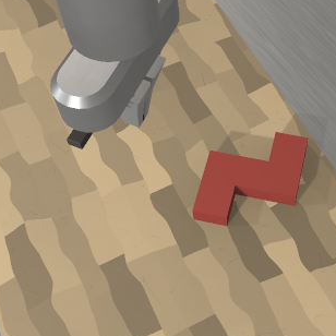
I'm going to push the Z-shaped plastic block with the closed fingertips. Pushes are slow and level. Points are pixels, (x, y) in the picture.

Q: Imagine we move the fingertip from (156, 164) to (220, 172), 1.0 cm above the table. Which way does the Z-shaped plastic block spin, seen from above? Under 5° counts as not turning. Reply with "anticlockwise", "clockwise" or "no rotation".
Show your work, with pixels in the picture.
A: In the picture, it goes mostly right.
The center of mass is at (252, 177).
The push's line passes through the center of mass.
Pushing right, through the center of mass, slides it with almost no turn.
Answer: no rotation
